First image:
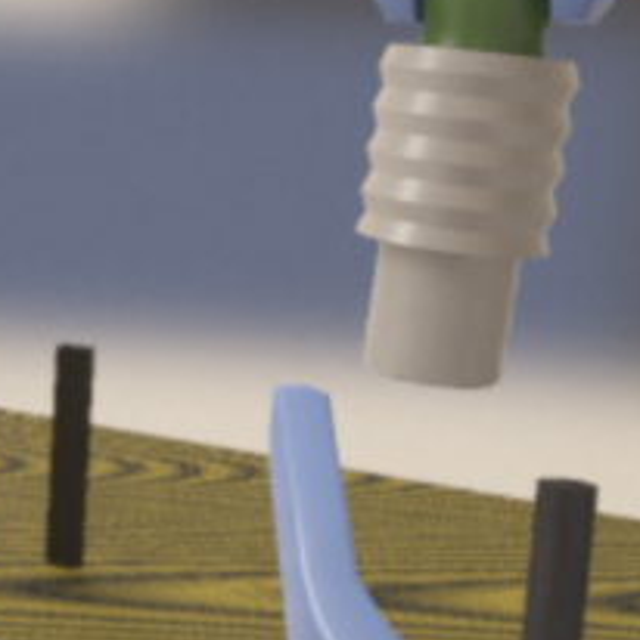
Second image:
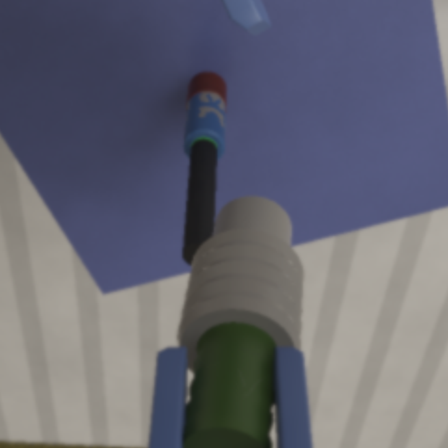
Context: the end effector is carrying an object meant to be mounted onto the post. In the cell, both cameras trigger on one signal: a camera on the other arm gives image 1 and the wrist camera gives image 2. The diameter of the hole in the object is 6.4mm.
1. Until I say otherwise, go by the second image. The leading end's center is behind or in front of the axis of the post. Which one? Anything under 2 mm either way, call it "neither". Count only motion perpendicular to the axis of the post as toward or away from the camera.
In front
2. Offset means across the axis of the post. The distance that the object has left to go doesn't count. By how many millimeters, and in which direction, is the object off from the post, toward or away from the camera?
16.6 mm toward the camera
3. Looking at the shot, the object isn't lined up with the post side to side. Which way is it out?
Right
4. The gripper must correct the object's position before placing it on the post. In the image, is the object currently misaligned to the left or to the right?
To the right
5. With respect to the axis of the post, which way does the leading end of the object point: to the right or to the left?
Right
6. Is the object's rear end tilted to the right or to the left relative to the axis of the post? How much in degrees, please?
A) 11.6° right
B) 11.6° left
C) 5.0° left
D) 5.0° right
C
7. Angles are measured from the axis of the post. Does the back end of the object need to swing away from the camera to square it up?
Yes
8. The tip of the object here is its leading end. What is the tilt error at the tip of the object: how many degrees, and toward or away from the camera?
3.0° away from the camera
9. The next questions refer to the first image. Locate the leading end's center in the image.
[430, 372]
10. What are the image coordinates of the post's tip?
[567, 483]
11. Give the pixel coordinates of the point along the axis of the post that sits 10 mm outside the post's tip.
[577, 387]
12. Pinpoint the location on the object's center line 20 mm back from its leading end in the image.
[464, 160]
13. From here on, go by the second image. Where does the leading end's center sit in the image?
[253, 227]
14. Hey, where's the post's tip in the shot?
[197, 255]
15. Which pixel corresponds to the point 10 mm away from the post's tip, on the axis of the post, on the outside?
[195, 291]
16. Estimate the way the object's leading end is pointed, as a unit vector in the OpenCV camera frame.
[0.10, -0.69, 0.72]
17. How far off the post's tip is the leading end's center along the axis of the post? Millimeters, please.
11.8 mm
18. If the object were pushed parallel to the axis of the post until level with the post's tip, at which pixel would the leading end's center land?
[252, 185]
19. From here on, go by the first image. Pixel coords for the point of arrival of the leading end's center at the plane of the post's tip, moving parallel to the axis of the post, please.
[420, 494]
